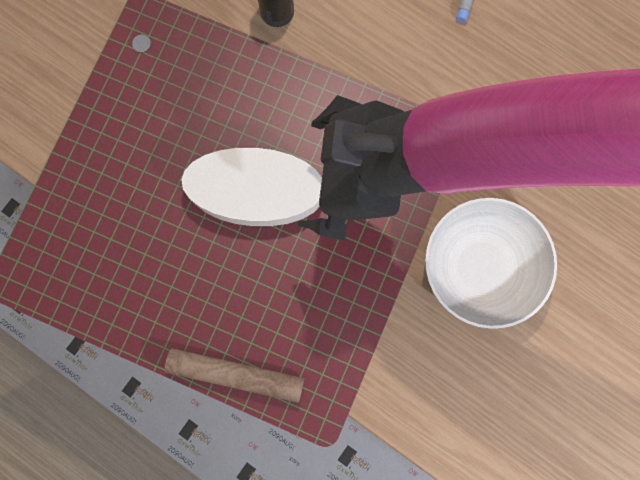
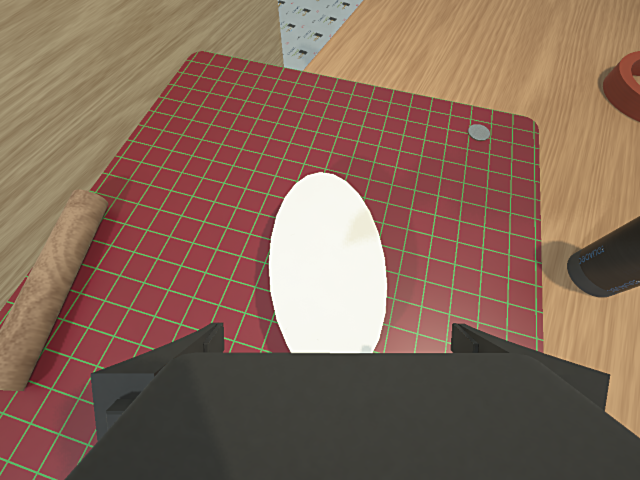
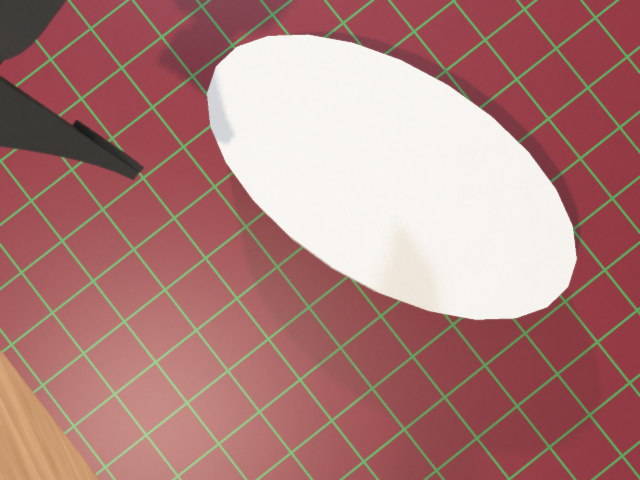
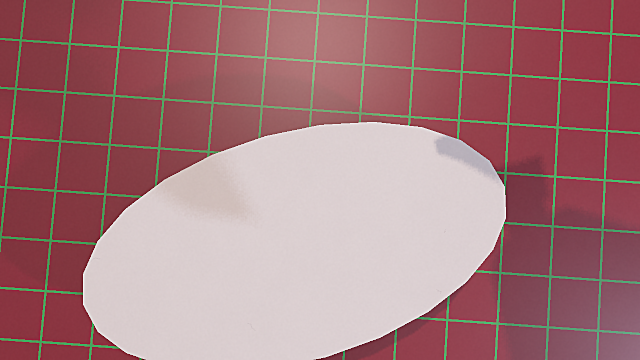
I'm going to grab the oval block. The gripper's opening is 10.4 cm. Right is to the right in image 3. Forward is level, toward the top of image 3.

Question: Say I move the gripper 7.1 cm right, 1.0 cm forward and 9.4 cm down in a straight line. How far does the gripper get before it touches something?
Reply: About 9.0 cm
